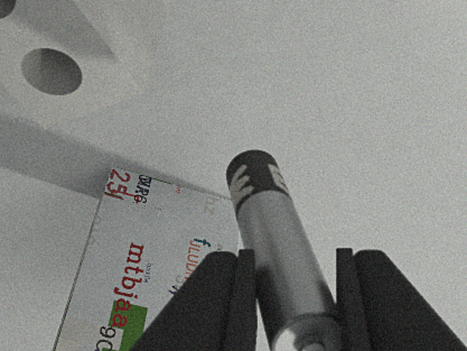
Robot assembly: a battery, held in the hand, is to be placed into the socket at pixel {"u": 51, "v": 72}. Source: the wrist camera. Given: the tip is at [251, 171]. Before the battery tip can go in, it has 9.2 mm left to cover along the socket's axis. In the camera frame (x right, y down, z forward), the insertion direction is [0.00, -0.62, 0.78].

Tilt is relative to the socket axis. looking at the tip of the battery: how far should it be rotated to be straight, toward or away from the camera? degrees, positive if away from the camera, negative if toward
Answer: -18.8°
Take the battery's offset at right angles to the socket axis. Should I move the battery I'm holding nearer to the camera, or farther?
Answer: I should move it nearer.
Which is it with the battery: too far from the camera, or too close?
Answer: Too far from the camera, 5.0 mm.
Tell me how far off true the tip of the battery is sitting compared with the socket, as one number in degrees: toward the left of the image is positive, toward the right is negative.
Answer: 7.5°
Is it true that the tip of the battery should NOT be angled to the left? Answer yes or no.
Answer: yes
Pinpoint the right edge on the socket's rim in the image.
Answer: [82, 79]
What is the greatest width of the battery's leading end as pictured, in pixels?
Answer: 51
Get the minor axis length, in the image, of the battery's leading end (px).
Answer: 43
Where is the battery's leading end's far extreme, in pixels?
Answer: [245, 193]
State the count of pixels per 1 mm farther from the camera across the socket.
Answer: 3.9
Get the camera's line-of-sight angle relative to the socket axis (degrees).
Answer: 42.6
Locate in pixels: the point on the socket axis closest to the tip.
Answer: [36, 103]
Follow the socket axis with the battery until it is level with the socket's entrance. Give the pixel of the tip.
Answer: [253, 139]
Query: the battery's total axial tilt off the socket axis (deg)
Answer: 20.2
